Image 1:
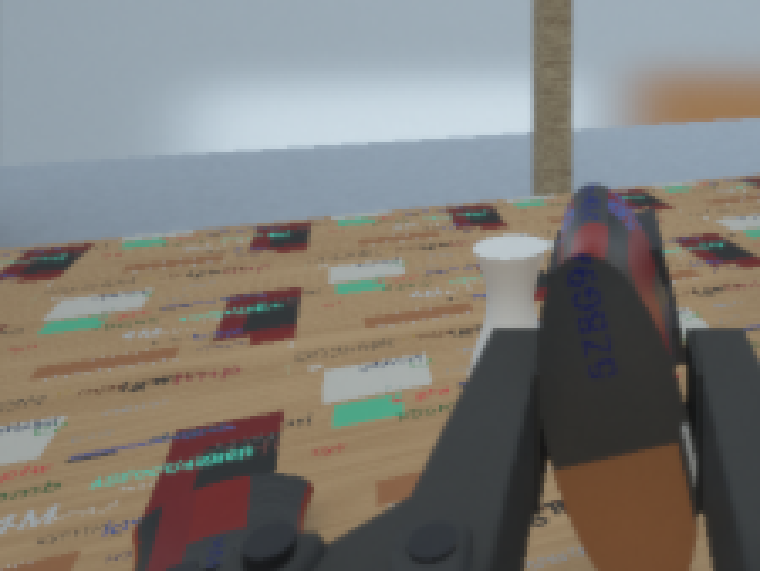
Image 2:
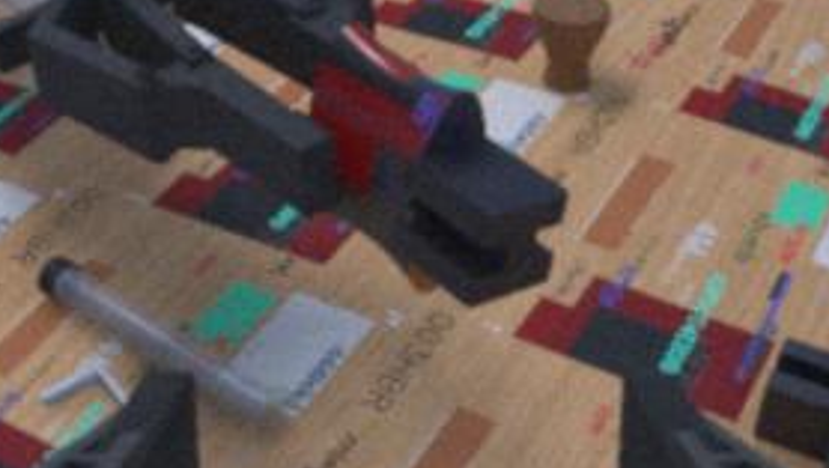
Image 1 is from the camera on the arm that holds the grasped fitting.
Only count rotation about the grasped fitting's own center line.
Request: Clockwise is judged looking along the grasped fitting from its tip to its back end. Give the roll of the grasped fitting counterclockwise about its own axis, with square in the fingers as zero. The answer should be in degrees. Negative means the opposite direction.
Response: -13

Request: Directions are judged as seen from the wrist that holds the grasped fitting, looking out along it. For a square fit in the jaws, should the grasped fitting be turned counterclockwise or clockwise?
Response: clockwise

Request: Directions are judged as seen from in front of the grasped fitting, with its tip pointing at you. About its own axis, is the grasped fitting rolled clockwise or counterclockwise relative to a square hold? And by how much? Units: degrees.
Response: clockwise, 13°

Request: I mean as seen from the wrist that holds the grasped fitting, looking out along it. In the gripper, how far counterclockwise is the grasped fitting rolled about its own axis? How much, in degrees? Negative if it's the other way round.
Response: 13
